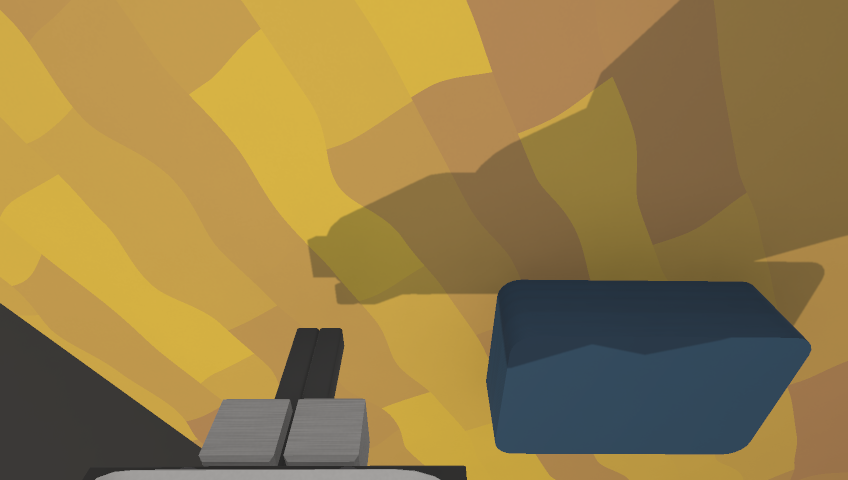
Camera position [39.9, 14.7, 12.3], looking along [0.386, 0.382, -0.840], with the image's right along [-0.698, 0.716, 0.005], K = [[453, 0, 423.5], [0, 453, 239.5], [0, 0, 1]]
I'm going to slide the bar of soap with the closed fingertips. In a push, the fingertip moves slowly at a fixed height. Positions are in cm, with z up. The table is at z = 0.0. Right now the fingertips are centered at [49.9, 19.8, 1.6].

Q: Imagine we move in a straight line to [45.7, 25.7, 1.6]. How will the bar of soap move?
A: It slides along with almost no turn.
